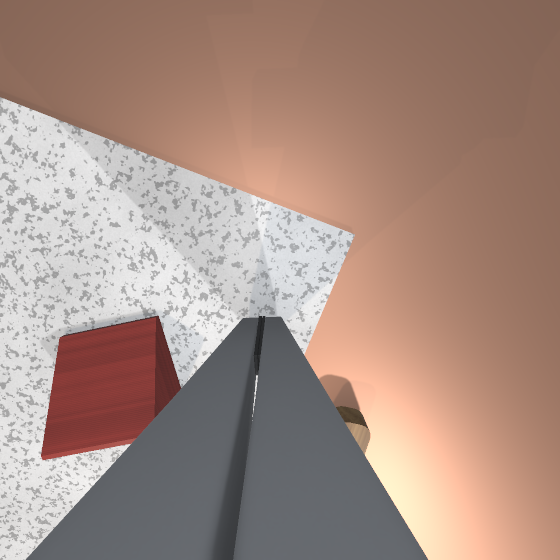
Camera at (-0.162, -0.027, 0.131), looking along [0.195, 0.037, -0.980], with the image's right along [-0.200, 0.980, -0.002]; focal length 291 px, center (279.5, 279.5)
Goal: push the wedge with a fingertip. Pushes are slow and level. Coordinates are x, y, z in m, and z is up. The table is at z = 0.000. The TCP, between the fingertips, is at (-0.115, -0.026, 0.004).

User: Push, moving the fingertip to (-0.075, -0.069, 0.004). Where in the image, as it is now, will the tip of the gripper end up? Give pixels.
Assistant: (160, 384)

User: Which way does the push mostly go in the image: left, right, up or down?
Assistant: left

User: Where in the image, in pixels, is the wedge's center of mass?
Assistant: (115, 387)

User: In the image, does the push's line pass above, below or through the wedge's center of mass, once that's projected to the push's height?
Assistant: Below it

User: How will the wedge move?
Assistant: It slides, and turns clockwise by about 25° (seen from above).
